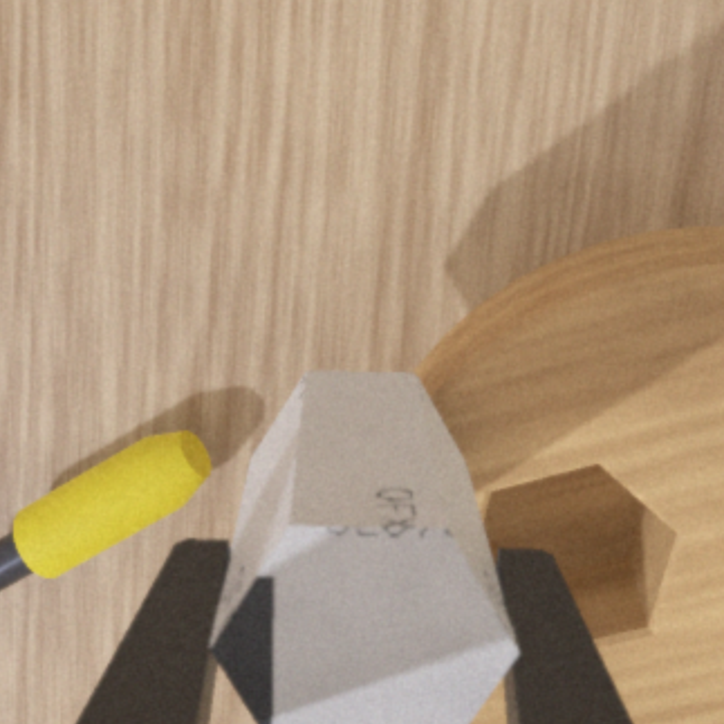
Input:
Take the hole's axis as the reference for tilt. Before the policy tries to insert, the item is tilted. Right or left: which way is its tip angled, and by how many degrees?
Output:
Left, 6 degrees
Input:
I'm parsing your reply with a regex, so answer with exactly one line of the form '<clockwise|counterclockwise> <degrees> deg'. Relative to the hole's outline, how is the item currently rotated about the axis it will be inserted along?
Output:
clockwise 20 deg
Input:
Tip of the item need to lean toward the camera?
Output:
Yes
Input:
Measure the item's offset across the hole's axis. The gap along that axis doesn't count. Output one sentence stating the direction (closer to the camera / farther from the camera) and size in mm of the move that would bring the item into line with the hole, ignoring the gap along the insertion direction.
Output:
Move it 19 mm farther from the camera.
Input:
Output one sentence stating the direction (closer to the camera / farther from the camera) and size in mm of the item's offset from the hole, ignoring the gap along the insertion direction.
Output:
The item is 19 mm closer to the camera.
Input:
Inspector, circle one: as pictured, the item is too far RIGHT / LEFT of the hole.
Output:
Left
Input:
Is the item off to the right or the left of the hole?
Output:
It's off to the left.
